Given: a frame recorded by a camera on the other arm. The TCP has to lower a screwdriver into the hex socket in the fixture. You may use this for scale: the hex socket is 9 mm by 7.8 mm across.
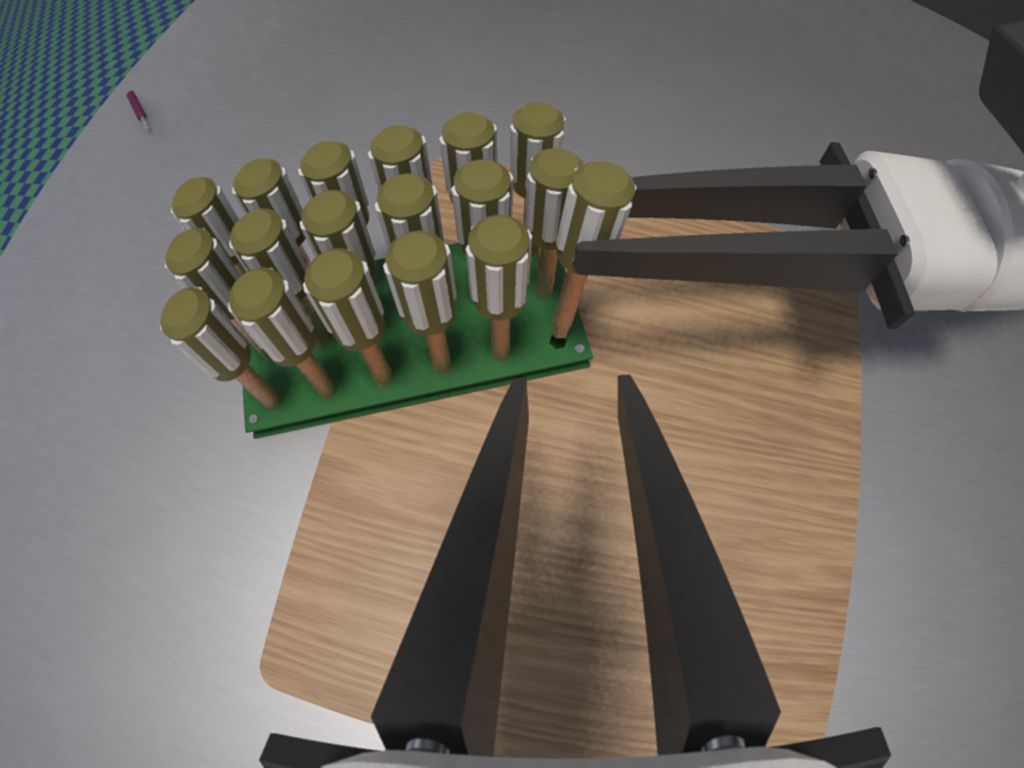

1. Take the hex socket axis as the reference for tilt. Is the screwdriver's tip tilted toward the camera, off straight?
Yes.
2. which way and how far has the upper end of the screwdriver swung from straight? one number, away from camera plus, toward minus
+2°
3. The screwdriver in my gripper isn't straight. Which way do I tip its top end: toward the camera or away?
Toward the camera.
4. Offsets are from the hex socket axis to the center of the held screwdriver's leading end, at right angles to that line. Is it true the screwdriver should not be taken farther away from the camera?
Yes
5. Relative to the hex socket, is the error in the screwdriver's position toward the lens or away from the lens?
Away from the lens
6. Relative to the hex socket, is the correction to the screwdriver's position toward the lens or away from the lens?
Toward the lens
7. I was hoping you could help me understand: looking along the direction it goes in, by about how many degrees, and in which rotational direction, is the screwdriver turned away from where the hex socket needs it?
8° clockwise
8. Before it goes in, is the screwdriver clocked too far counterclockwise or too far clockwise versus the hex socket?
clockwise
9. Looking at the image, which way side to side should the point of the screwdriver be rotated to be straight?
Right
